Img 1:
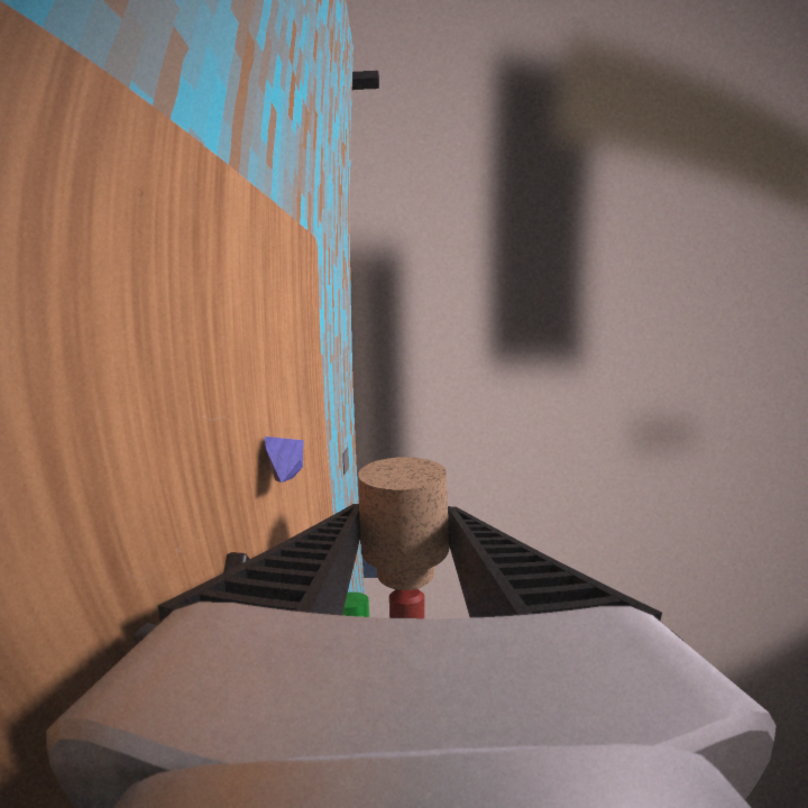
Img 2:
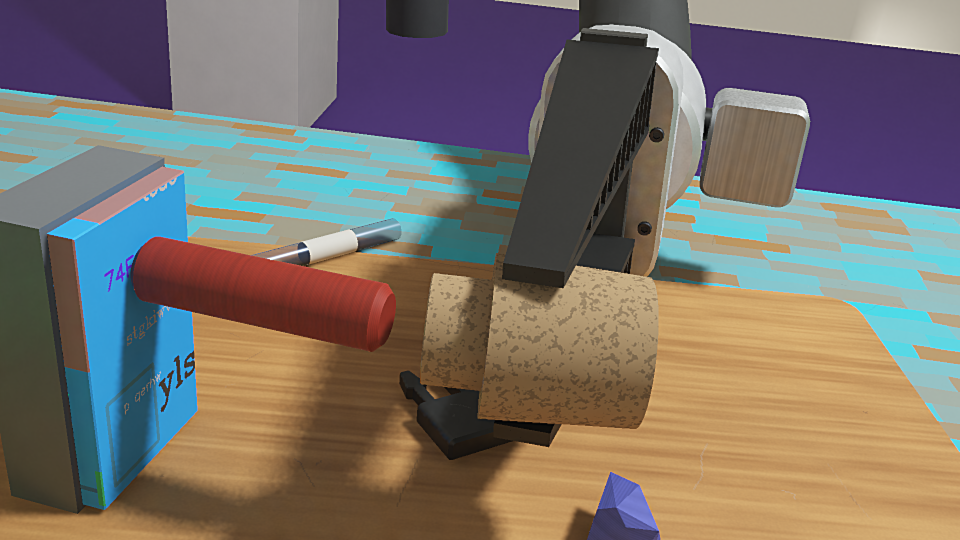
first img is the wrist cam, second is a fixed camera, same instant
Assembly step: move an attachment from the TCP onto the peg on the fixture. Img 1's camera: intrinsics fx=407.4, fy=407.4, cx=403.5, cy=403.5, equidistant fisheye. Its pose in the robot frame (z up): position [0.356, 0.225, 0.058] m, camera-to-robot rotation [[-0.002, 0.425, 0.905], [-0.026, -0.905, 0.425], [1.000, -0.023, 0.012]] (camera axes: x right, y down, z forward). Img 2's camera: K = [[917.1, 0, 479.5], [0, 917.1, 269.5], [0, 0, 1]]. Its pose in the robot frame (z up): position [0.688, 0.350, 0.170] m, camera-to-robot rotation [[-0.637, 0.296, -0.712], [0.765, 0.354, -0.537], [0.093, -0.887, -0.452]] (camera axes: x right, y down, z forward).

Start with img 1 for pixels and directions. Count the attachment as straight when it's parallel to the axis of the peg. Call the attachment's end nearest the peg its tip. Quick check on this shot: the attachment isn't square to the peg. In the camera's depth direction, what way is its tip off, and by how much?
Away from the camera, 12°
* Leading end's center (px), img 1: (405, 573)
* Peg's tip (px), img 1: (406, 592)
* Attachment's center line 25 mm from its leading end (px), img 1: (404, 526)
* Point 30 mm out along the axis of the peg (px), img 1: (405, 532)
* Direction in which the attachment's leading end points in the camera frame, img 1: [0.03, 0.98, 0.21]
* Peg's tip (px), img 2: (387, 319)
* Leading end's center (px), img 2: (426, 328)
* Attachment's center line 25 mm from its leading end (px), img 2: (532, 340)
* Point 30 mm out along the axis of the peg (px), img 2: (510, 345)
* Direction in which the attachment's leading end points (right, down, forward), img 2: [-0.99, -0.11, -0.01]
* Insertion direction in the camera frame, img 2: [-0.96, -0.19, 0.18]
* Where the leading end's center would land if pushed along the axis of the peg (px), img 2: (387, 319)
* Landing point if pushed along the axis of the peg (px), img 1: (406, 592)
